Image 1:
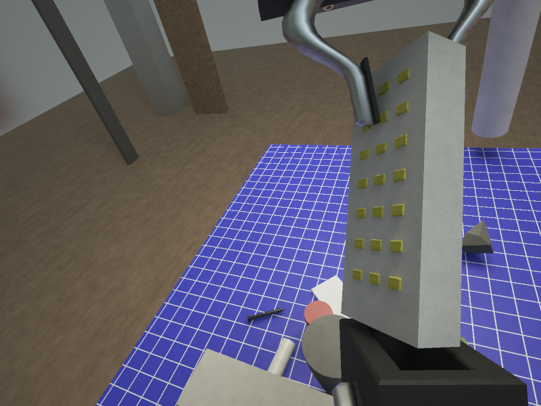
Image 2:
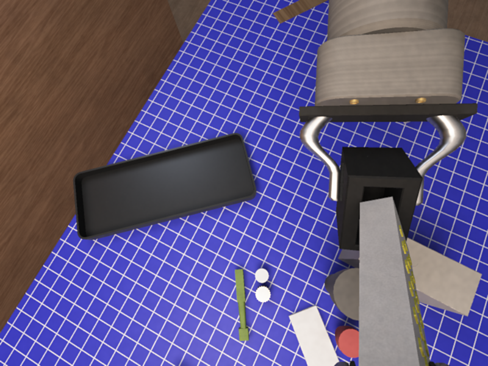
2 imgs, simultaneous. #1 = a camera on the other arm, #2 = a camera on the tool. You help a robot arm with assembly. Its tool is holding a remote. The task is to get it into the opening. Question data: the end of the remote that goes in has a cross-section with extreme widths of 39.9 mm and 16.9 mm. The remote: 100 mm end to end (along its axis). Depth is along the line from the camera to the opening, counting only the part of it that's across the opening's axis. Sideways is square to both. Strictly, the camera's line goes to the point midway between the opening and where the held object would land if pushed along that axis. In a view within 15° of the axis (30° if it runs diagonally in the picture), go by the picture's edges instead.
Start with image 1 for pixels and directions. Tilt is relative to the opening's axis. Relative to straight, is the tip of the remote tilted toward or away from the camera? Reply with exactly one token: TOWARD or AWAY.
TOWARD
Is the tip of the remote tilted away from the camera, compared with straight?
No
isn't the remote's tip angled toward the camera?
yes
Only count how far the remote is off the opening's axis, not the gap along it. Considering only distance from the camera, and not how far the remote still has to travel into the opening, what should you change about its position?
Move it closer to the camera
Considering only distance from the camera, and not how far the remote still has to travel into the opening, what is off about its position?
It is too far from the camera
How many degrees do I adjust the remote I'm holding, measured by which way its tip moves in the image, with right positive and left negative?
5°
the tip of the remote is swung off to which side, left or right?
left
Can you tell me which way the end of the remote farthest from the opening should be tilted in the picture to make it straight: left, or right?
Left
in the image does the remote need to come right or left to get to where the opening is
right
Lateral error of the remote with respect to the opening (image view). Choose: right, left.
Left
